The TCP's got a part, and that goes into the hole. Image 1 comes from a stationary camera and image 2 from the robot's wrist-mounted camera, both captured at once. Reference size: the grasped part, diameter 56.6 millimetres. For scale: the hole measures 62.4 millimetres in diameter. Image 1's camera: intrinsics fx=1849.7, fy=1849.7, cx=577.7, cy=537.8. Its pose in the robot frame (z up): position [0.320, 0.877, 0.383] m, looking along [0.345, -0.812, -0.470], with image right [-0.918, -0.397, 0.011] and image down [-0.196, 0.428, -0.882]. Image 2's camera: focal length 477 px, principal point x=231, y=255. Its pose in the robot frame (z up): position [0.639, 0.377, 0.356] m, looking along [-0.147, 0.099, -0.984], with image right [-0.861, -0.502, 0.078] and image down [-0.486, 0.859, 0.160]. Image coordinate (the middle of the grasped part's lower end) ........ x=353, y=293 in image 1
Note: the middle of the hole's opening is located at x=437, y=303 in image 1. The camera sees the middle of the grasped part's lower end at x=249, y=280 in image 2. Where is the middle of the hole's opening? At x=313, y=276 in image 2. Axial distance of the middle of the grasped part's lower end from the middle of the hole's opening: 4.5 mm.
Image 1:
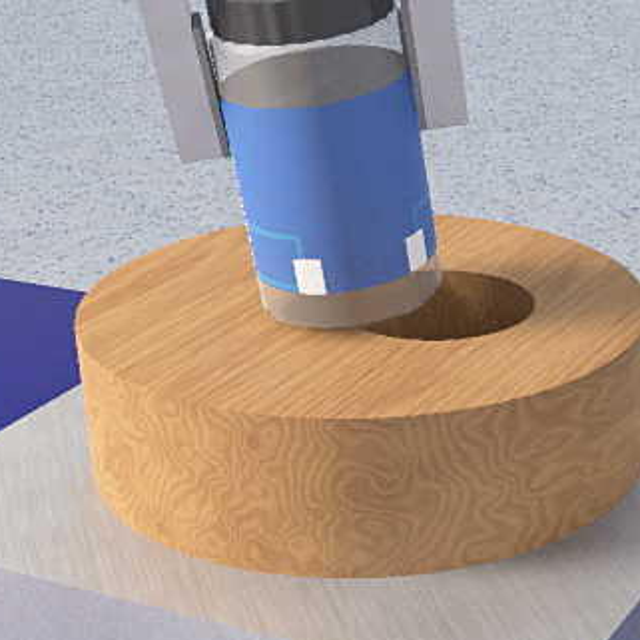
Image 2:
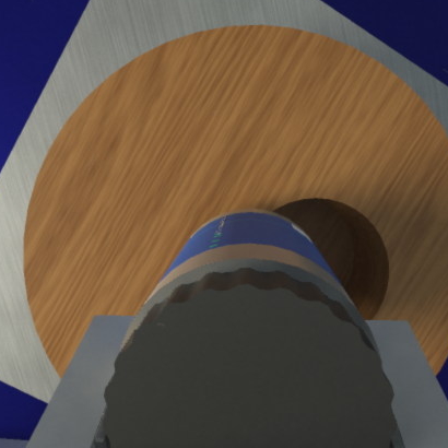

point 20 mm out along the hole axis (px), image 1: x=435, y=243
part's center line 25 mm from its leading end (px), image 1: x=340, y=219
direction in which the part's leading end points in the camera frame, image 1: [0.10, 0.84, 0.53]
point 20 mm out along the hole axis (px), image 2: x=327, y=287
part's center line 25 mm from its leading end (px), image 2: x=249, y=300
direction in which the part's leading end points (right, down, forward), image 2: [0.04, -0.22, 0.98]
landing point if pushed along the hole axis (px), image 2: x=248, y=278
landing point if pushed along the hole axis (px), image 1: x=354, y=306

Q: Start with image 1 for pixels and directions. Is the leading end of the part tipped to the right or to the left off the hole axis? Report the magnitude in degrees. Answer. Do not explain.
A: 7° right

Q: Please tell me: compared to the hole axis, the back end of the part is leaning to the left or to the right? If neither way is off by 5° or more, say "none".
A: left

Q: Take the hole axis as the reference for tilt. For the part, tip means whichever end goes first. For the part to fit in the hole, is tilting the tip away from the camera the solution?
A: No

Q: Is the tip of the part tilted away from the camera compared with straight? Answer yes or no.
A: yes

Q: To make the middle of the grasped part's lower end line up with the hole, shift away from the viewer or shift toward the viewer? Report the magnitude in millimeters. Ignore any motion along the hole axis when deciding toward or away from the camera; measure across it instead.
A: 1 mm away
